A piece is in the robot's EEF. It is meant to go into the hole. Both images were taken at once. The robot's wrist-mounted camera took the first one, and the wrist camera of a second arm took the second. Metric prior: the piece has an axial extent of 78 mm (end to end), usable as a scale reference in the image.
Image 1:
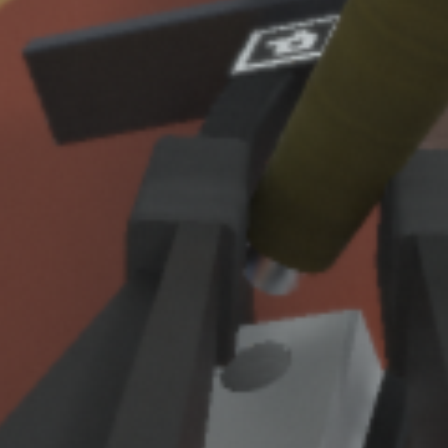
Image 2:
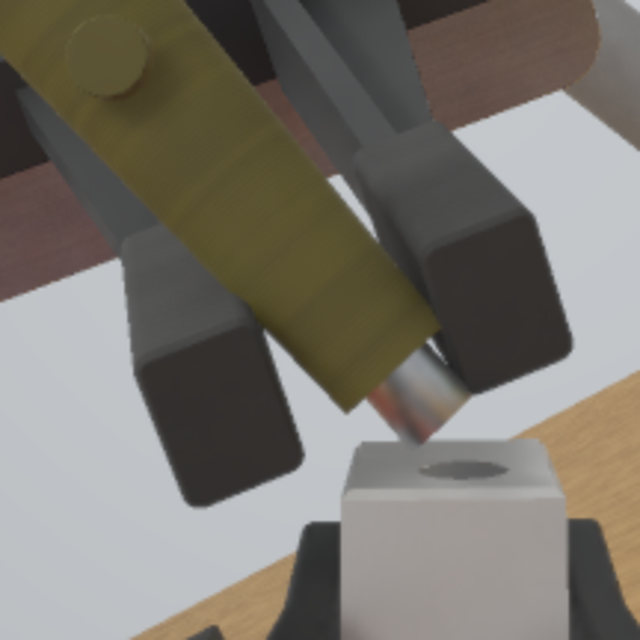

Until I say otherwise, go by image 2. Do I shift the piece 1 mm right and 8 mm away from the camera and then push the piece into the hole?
No. Swing the piece's tail end 41.6° right and 5.9° towards the camera, pivoting on its tip. Then make that move, and push it straight in.

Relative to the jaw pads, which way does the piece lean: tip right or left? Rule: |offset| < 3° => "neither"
right
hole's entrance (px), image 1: (255, 366)
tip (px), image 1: (269, 271)
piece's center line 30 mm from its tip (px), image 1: (399, 53)
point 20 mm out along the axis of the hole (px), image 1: (186, 197)
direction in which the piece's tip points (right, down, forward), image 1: [-0.40, 0.68, 0.62]
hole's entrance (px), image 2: (462, 469)
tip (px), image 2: (442, 423)
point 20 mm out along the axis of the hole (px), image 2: (459, 217)
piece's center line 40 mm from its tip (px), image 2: (101, 34)
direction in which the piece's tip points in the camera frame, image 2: [0.67, 0.73, -0.15]
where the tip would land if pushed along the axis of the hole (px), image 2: (443, 492)
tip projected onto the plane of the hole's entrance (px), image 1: (284, 311)

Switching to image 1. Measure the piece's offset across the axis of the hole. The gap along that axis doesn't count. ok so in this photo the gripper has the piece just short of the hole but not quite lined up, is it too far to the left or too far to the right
too far to the right

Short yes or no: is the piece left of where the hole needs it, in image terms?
No
